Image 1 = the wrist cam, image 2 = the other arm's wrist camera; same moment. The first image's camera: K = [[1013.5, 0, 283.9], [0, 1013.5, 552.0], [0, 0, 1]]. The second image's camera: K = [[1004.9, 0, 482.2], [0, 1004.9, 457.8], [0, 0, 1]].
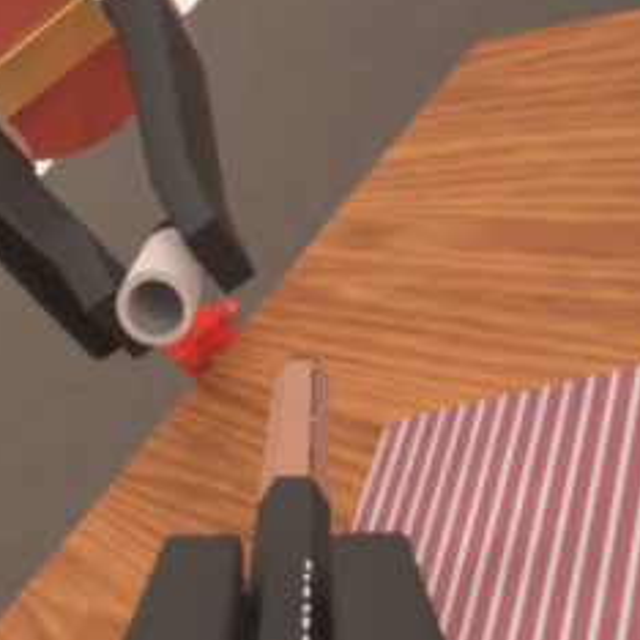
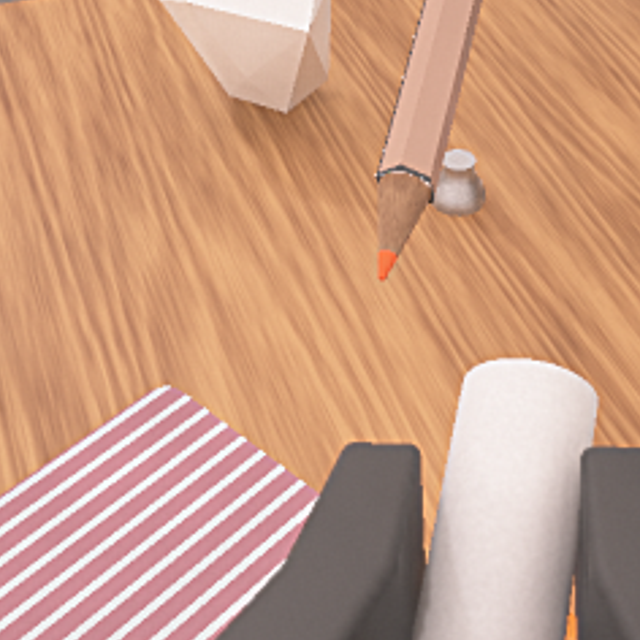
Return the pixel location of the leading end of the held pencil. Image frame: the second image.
(381, 279)
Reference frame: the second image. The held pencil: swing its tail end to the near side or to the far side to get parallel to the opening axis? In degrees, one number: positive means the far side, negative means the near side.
+1
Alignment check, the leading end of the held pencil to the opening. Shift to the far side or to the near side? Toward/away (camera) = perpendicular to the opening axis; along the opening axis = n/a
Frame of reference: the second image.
Near side
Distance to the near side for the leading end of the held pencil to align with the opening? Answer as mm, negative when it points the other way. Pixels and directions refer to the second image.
+22.5
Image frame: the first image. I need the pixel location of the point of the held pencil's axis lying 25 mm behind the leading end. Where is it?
(300, 396)
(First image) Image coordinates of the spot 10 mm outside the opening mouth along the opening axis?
(149, 322)
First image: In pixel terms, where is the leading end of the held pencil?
(303, 350)
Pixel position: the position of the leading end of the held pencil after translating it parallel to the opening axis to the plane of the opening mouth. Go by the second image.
(343, 431)
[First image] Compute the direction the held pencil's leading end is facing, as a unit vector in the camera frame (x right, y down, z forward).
[0.04, -0.49, 0.87]
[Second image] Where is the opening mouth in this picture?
(530, 394)
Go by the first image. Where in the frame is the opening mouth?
(155, 308)
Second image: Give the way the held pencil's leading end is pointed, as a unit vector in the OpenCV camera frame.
[-0.18, 0.90, -0.39]
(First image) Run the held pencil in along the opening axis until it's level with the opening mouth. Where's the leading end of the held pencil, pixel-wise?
(303, 310)
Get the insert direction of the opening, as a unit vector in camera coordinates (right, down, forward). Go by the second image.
[-0.17, 0.90, -0.41]
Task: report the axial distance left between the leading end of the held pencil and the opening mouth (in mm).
26.1
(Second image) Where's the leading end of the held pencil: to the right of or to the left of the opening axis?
Left
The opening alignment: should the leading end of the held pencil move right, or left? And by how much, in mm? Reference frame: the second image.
22.8 mm right
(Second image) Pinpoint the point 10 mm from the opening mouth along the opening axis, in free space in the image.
(541, 325)
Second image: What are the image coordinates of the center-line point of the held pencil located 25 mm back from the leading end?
(415, 150)
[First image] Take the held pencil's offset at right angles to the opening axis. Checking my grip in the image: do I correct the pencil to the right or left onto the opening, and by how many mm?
Left, 31.2 mm
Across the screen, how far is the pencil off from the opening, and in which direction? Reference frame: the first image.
31.2 mm to the right
